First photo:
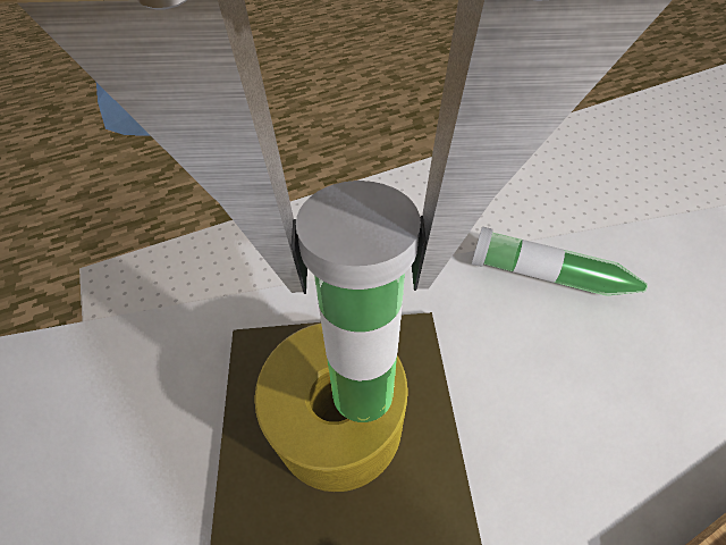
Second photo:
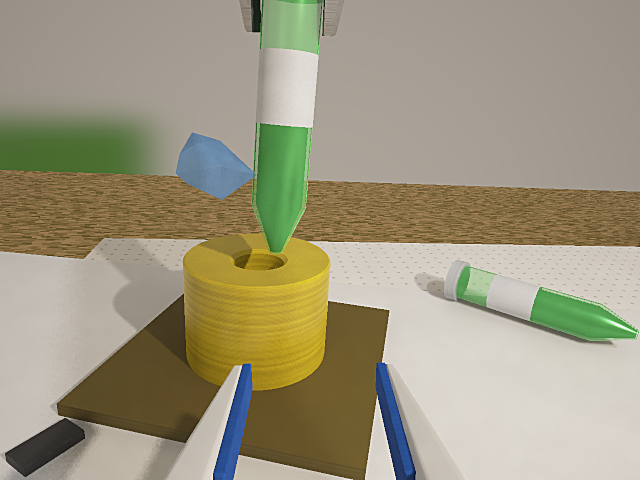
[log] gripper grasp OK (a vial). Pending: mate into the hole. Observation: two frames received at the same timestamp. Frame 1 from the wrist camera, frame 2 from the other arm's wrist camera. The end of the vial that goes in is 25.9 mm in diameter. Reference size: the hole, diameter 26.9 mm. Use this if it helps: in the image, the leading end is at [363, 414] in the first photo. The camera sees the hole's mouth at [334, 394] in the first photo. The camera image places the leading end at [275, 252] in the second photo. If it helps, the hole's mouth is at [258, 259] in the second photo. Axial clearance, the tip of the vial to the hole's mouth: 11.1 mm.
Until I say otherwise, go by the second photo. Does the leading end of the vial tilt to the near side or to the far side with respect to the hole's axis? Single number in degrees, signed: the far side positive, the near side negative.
-3
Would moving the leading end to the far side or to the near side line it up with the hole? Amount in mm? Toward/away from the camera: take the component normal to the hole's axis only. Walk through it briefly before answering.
The second photo: leading end at [275, 252], hole at [258, 259]
The first photo: leading end at [363, 414], hole at [334, 394]
Let g be the gap along the axis, d the offset away from the second photo's camera, and s the offset to the right in the second photo
s ≈ 8.4 mm
In the second photo it looks 3.4 mm out along the axis: 0.93 g + 0.37 d - 0.01 s = 3.4
In the first photo it looks -11.9 mm out along the axis: 0.36 g + 0.92 d + 0.15 s = -11.9
Solving: g = 11.2 mm, d = -18.7 mm
So: 18.7 mm to the far side
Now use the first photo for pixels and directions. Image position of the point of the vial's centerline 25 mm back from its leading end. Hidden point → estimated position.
[362, 391]
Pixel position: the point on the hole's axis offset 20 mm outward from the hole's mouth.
[331, 379]
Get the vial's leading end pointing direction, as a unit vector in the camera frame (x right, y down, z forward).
[0.01, 0.65, 0.76]
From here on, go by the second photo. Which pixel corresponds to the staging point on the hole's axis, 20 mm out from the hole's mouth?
[259, 223]
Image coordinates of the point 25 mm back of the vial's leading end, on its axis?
[279, 202]
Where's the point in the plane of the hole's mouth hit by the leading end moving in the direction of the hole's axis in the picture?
[275, 273]
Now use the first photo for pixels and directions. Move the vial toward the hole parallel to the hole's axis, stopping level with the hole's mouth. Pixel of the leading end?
[363, 421]
